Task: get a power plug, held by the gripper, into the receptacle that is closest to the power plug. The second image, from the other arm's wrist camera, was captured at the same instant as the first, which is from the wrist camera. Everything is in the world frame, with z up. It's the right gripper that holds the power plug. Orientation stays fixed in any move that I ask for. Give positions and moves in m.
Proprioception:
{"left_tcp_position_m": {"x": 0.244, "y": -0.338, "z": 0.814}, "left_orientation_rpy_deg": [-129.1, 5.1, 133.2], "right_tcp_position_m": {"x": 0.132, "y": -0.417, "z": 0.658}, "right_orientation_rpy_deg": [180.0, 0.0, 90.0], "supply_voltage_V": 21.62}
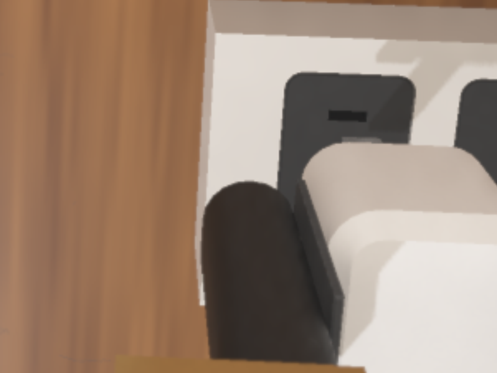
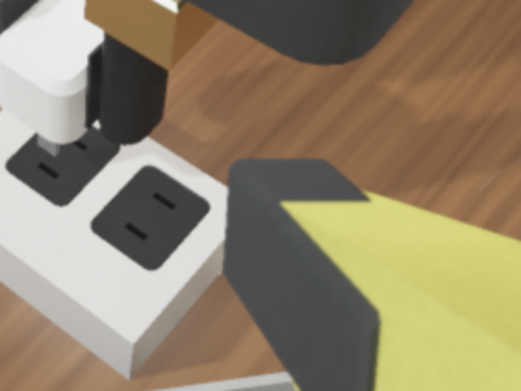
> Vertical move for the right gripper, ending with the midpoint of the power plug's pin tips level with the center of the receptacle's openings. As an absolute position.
{"x": 0.132, "y": -0.417, "z": 0.647}
